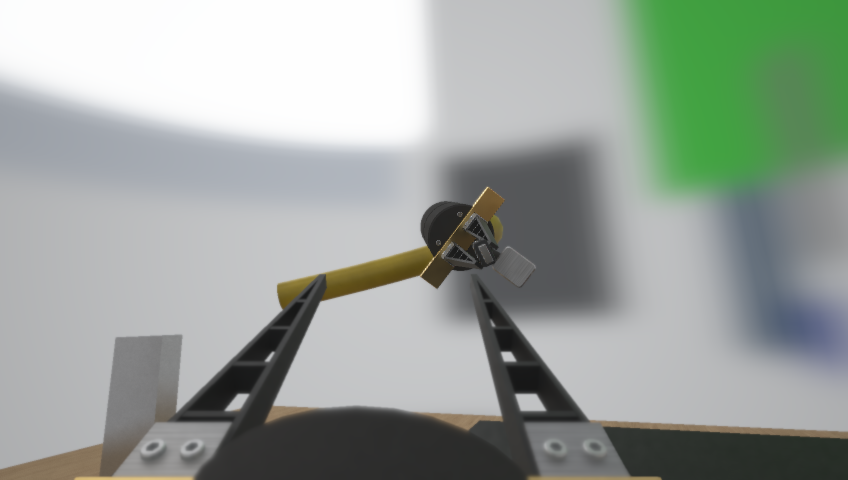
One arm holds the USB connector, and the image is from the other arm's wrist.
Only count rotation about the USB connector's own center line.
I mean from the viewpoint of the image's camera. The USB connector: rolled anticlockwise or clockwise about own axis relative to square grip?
Clockwise
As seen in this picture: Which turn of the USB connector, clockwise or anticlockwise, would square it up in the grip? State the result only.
Anticlockwise
